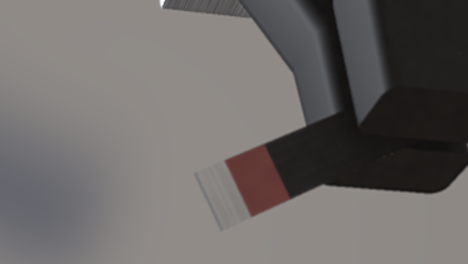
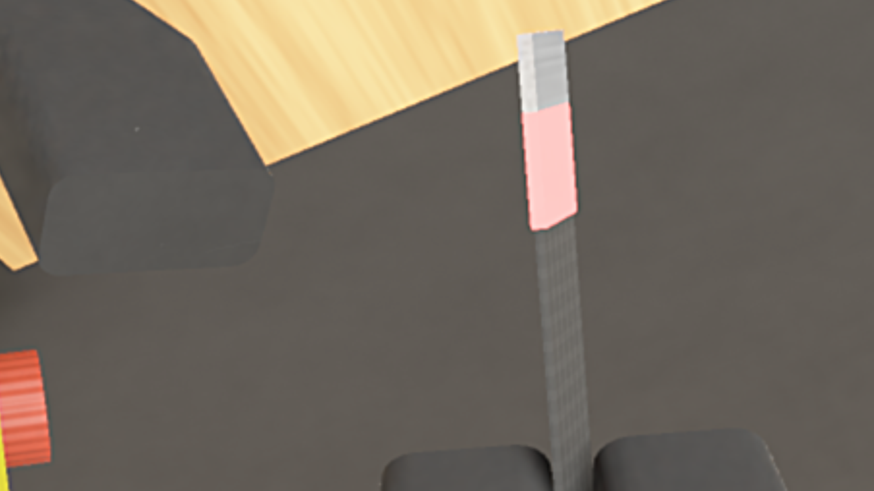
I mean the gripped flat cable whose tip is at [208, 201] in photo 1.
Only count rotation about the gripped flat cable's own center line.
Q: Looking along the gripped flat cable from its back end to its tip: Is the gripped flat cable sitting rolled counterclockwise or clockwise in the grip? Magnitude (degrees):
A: Counterclockwise, 18.0°
